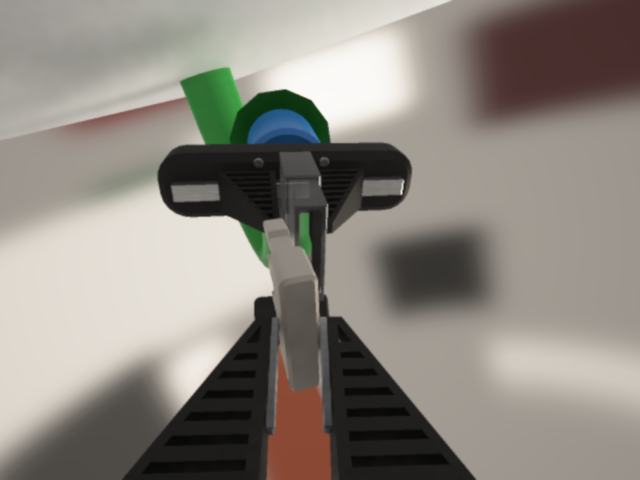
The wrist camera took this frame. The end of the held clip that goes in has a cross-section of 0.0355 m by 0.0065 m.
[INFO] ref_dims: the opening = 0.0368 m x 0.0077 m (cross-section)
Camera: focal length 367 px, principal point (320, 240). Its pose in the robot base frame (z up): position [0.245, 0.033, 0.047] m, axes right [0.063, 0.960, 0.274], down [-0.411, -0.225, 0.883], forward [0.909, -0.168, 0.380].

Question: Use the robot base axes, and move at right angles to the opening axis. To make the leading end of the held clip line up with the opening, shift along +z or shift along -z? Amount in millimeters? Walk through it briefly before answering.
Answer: Move right ≈ 11.5 mm, along [0.20, 0.97, 0.15]
Move to the far side ≈ 2.2 mm, along [0.11, -0.18, 0.98]
z: 11.5 × 0.15 + 2.2 × 0.98 = 3.9 mm
Answer: 3.9 mm +z
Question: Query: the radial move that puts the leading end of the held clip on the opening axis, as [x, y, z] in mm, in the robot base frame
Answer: [2.6, 10.7, 3.9]
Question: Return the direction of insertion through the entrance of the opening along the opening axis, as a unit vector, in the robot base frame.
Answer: [0.97, -0.18, -0.15]
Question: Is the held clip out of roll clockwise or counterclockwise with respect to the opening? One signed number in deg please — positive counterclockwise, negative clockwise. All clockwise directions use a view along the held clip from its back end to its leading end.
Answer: 4
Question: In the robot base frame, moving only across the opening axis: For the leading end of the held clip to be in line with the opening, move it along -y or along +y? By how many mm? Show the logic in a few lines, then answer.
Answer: Move right ≈ 11.5 mm, along [0.20, 0.97, 0.15]
Move to the far side ≈ 2.2 mm, along [0.11, -0.18, 0.98]
y: 11.5 × 0.97 + 2.2 × -0.18 = 10.8 mm
Answer: 10.8 mm +y
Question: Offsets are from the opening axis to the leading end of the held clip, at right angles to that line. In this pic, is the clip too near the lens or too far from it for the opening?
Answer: Too near
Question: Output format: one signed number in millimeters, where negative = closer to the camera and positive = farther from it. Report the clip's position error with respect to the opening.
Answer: -2.2
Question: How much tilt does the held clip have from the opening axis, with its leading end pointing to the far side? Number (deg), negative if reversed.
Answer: -1
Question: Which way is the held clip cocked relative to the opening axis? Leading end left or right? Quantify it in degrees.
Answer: 7° left
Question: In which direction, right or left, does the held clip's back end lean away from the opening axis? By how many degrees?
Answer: 7° right
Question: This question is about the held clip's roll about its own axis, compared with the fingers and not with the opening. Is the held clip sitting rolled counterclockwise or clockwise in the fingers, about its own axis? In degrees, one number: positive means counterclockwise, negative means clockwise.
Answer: 4
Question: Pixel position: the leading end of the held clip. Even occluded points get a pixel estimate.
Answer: (277, 260)
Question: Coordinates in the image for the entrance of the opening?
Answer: (310, 257)
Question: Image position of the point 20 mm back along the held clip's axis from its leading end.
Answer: (288, 295)
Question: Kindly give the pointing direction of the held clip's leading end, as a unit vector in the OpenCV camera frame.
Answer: [-0.27, -0.48, 0.83]
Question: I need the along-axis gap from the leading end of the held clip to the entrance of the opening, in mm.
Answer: 1.7
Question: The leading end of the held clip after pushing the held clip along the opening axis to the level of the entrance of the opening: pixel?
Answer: (277, 257)
